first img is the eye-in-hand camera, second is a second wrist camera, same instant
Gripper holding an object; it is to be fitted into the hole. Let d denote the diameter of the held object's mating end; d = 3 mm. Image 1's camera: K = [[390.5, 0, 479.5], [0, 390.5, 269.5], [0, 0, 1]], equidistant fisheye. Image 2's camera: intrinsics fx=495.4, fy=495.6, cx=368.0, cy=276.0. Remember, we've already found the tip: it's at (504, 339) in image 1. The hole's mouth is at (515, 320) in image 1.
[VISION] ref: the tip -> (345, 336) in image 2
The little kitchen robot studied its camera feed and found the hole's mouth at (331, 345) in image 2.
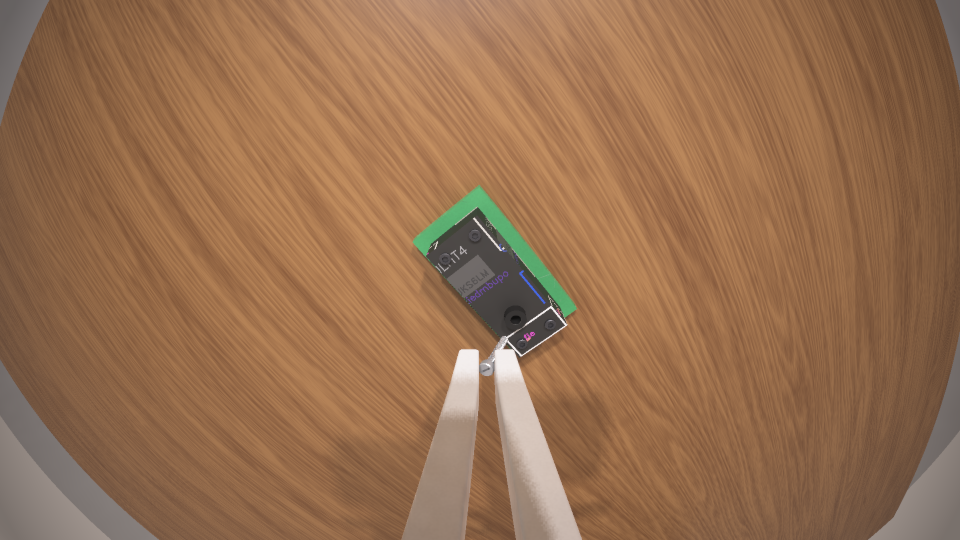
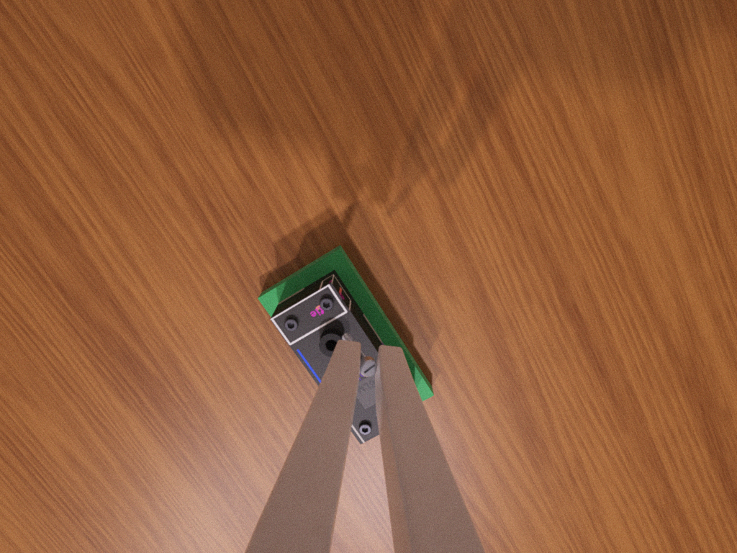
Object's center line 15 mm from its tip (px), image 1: (492, 358)
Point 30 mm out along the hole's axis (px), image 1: (522, 362)
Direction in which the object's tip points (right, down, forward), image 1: [0.35, -0.34, 0.87]
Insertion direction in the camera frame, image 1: [0.00, -0.36, 0.93]
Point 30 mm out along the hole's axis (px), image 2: (324, 388)
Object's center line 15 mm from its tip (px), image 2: (360, 357)
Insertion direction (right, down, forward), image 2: [0.00, -0.29, 0.96]
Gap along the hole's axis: 4.7 mm
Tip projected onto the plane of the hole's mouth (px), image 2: (346, 331)
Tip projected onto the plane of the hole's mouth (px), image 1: (504, 333)
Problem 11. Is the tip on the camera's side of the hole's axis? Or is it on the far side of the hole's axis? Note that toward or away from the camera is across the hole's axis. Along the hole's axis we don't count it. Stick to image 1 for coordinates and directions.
Far side
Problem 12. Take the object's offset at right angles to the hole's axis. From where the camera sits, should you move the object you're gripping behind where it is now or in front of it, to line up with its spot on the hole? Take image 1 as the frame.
In front
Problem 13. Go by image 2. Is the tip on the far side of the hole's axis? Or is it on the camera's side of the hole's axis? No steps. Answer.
Camera's side
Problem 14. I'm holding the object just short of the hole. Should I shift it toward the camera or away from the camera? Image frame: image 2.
I should shift it away from the camera.
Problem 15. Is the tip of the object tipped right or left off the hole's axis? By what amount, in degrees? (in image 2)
21° left
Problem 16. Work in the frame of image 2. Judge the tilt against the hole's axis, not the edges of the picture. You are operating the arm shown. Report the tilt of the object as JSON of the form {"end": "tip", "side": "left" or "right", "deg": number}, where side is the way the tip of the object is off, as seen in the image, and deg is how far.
{"end": "tip", "side": "left", "deg": 21}
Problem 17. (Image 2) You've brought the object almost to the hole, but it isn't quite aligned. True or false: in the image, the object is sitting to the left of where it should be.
False
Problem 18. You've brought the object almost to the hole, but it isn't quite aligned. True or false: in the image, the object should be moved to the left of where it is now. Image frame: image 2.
True
